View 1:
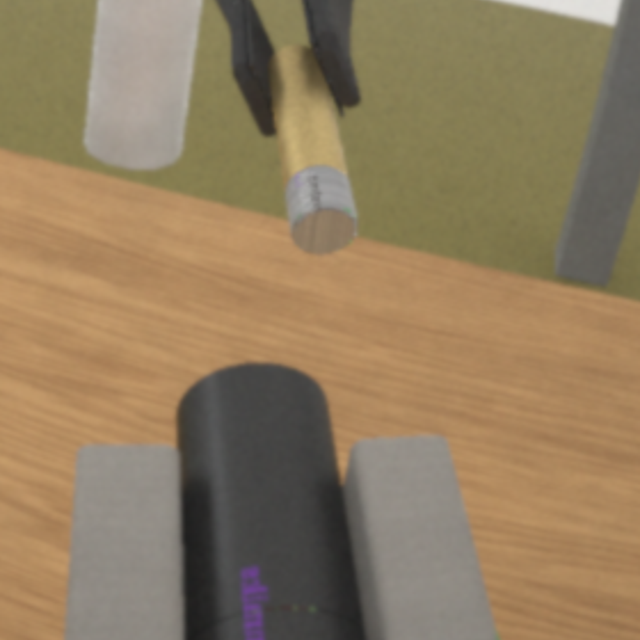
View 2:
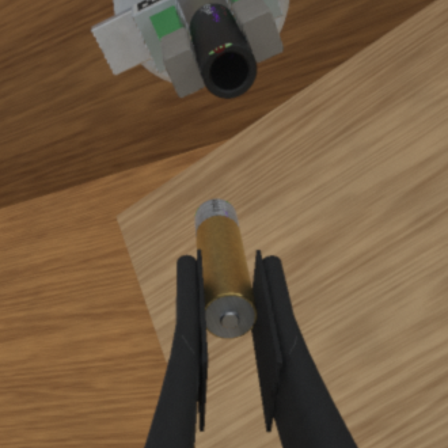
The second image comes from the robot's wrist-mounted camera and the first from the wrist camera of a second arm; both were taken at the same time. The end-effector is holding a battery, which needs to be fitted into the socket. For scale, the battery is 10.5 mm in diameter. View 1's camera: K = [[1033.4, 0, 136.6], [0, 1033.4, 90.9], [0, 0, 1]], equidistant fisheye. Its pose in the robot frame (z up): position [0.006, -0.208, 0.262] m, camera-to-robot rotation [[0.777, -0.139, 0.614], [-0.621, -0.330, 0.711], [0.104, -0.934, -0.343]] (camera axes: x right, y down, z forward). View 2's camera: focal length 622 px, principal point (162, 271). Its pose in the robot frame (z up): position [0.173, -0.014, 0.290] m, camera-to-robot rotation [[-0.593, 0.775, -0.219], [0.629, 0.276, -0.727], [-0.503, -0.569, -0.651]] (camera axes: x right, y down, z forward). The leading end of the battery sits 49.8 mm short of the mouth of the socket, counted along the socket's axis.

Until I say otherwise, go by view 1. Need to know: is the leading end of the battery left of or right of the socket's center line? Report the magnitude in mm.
Right, 13 mm
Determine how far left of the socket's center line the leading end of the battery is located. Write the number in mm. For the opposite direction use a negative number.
-13
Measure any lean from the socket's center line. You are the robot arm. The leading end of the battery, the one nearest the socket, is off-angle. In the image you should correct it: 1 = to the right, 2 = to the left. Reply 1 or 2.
1
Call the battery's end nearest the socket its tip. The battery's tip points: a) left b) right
a
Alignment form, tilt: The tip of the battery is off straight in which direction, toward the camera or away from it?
The tip is off straight by 7° away from the camera.
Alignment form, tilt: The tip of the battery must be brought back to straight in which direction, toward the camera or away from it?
The tip must be brought back 7° toward the camera.
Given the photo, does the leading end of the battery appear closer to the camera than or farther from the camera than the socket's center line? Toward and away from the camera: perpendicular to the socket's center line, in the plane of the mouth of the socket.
Farther
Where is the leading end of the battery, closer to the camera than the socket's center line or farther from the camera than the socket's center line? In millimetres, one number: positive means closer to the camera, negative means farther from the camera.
-17
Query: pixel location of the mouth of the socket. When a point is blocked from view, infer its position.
(252, 412)
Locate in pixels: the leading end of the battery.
(325, 232)
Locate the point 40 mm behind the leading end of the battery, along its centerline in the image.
(297, 79)
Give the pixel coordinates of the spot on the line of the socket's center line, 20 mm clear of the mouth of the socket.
(239, 291)
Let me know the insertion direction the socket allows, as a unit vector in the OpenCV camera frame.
[-0.01, 0.50, -0.87]
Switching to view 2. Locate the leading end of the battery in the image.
(215, 217)
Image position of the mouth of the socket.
(229, 72)
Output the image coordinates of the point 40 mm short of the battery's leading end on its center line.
(227, 305)
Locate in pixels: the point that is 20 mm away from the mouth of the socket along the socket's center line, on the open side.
(239, 96)
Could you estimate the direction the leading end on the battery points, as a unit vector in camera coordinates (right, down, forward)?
[0.01, -0.50, 0.87]
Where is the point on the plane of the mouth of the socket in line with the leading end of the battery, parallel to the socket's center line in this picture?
(198, 135)
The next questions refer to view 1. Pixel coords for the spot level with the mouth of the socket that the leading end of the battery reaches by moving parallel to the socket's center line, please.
(378, 488)
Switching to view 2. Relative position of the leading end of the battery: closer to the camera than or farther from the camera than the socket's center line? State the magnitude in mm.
Farther, 16 mm
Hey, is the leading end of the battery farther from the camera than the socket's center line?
Yes
